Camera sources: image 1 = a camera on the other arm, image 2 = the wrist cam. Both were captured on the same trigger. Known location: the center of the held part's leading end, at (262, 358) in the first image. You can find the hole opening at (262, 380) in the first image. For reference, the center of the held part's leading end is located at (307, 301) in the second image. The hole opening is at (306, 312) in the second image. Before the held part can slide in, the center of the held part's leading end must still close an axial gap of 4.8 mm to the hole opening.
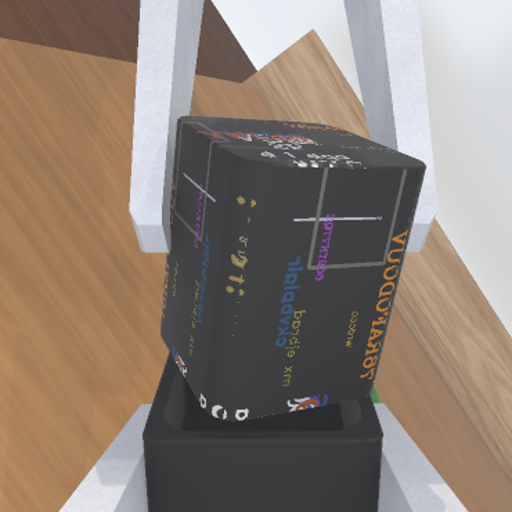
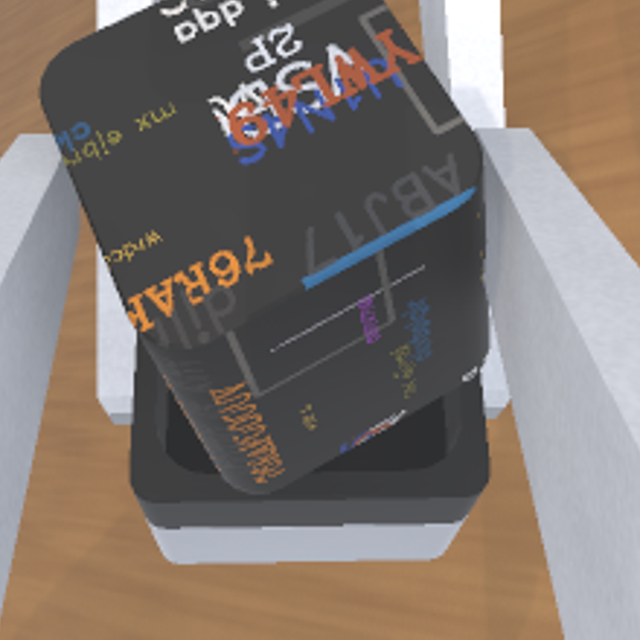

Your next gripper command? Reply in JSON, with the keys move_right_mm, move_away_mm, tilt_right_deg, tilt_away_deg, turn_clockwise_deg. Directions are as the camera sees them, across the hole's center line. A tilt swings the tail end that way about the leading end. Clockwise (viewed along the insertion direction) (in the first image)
{"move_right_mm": 0.0, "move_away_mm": -0.1, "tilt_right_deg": -8, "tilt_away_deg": 5, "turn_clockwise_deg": 26}
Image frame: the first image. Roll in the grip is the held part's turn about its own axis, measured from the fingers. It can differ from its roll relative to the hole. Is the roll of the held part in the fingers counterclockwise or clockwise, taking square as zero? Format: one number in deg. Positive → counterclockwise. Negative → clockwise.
25
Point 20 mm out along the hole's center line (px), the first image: (262, 287)
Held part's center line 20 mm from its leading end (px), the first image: (276, 267)
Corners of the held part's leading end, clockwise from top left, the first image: (153, 325), (297, 311), (384, 395), (212, 427)
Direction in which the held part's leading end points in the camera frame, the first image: [-0.13, 0.92, 0.37]
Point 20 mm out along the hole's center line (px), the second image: (309, 256)
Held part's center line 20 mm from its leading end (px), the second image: (284, 229)
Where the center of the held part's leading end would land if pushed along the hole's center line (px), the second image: (306, 313)
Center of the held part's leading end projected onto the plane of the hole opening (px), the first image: (262, 379)
